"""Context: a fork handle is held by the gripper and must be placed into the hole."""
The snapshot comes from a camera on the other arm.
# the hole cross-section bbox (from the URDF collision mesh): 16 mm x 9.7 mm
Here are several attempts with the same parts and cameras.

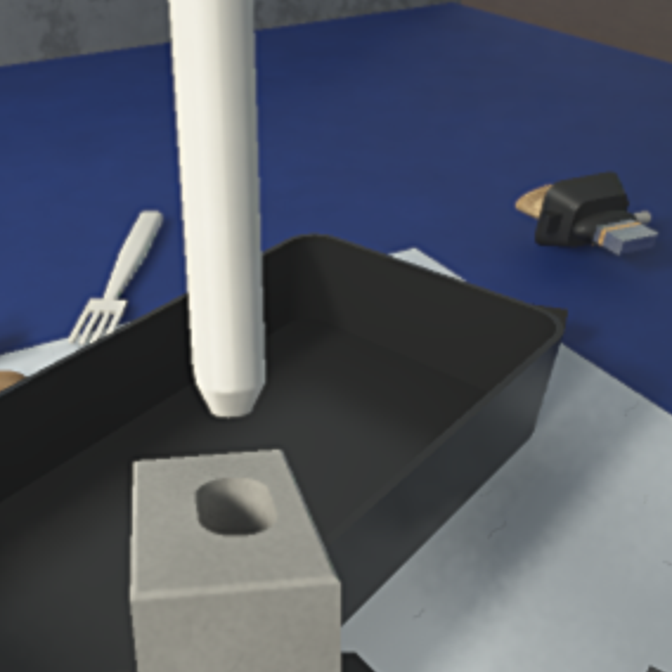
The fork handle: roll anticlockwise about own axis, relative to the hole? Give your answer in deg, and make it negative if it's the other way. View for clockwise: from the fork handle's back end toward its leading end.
0.0

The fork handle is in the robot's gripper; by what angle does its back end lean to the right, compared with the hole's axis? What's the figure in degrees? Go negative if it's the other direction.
0.0

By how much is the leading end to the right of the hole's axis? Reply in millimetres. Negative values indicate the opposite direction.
0.0

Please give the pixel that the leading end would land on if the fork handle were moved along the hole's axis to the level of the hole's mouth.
(234, 504)

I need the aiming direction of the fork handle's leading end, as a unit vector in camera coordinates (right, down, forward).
[0.07, 0.94, 0.34]

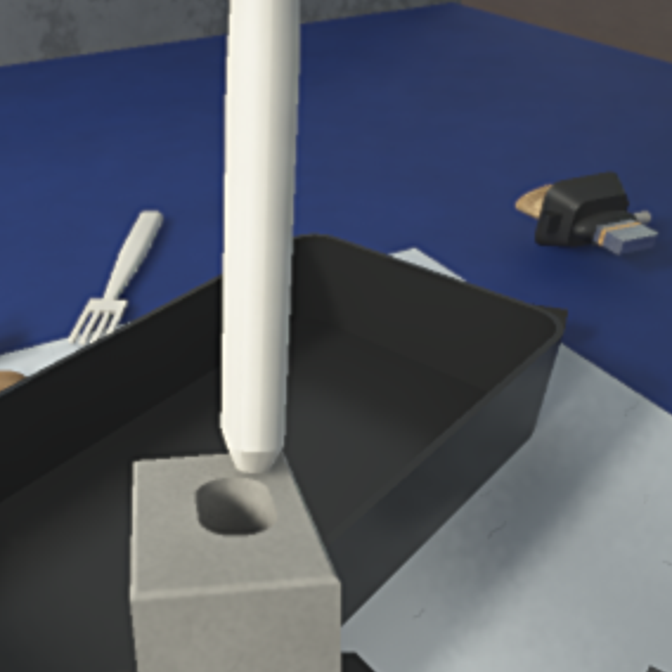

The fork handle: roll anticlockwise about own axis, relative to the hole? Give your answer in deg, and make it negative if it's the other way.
0.0

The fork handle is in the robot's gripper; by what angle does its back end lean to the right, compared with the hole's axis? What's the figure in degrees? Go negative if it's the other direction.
3.6

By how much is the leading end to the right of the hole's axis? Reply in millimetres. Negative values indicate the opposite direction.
2.4

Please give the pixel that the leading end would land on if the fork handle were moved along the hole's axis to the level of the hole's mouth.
(251, 464)

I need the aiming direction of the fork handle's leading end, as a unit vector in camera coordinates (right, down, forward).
[0.00, 0.96, 0.28]

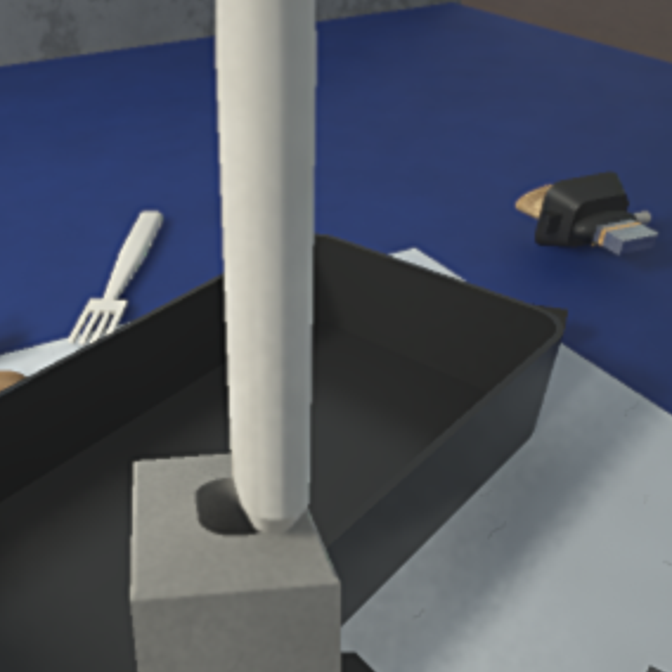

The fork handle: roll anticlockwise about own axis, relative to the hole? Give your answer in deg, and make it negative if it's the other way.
2.5

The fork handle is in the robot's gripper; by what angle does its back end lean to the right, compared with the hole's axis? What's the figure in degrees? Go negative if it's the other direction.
0.8

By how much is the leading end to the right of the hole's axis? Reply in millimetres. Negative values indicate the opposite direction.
4.2

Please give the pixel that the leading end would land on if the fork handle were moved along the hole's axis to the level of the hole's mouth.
(269, 517)

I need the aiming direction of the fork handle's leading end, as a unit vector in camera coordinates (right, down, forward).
[0.06, 0.89, 0.44]

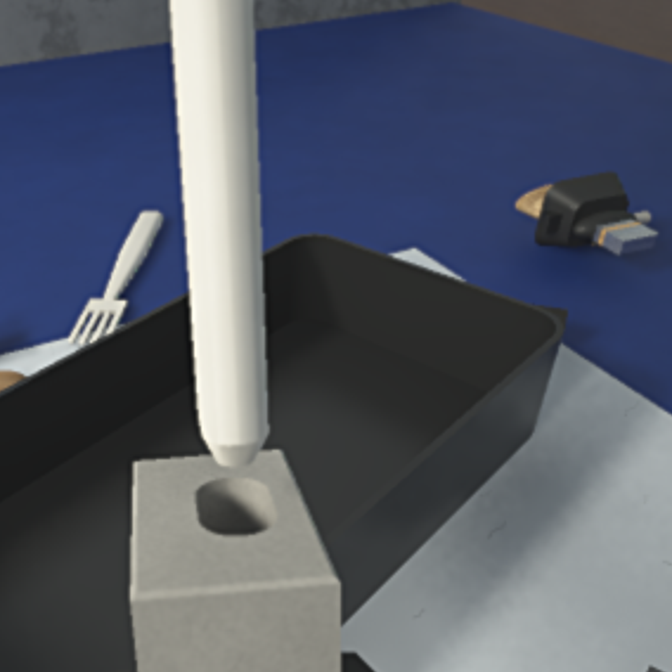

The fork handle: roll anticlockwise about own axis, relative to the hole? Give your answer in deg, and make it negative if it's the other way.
0.0

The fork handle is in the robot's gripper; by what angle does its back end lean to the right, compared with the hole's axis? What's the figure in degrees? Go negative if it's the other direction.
-0.2

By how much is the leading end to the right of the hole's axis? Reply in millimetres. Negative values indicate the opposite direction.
0.2

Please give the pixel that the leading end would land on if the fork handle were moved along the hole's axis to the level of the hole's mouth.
(236, 502)

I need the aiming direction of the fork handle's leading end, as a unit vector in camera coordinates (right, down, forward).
[0.07, 0.94, 0.34]

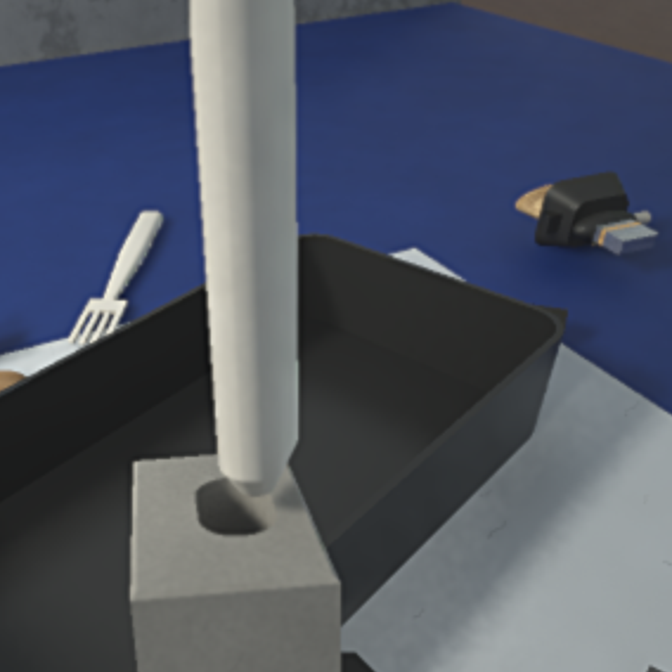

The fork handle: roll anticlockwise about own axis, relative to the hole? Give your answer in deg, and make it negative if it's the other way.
-25.1

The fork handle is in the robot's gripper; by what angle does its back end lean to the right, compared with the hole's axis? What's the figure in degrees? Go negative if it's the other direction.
-0.1

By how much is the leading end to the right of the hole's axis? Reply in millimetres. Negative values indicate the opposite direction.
3.4

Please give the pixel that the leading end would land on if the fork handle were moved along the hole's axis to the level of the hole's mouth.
(261, 502)

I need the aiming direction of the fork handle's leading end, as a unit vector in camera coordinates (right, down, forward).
[0.08, 0.88, 0.47]

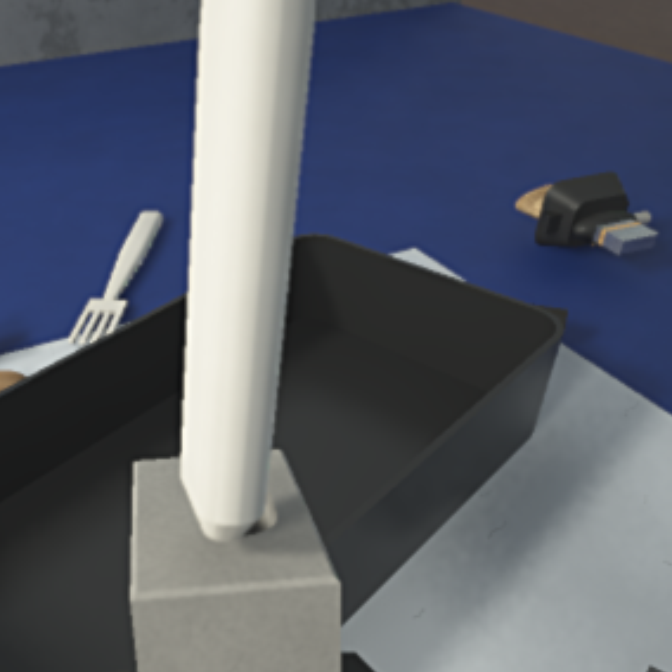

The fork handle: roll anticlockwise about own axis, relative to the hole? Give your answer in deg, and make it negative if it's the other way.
9.3

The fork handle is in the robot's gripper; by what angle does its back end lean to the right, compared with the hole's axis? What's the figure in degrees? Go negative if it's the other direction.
6.2

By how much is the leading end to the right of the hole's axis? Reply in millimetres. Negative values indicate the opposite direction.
-1.9

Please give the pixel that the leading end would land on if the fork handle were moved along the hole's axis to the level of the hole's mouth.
(220, 541)

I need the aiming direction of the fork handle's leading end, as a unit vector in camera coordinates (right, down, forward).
[-0.03, 0.90, 0.43]

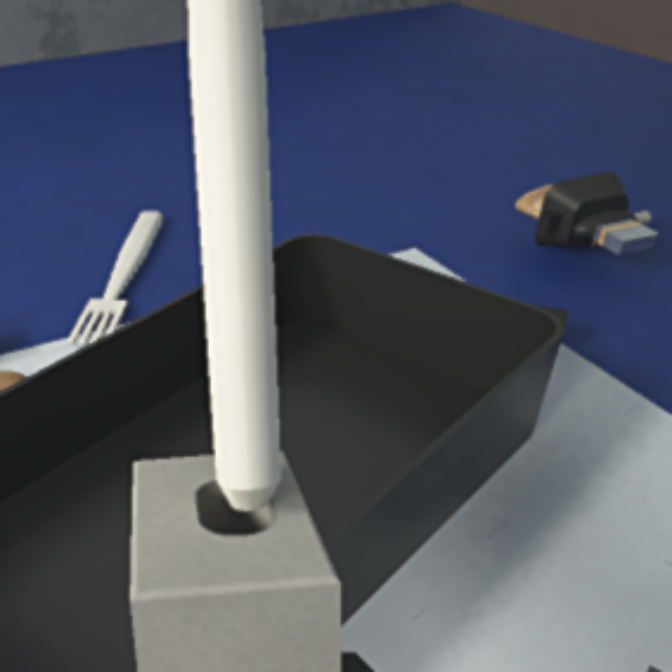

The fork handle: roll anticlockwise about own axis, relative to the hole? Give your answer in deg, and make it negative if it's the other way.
-5.4

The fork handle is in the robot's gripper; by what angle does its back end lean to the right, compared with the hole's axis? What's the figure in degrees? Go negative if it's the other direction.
-0.4

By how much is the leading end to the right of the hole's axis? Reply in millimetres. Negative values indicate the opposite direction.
1.9

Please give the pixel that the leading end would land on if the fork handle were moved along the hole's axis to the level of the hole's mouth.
(249, 499)

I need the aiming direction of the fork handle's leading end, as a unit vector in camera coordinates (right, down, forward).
[0.07, 0.96, 0.29]
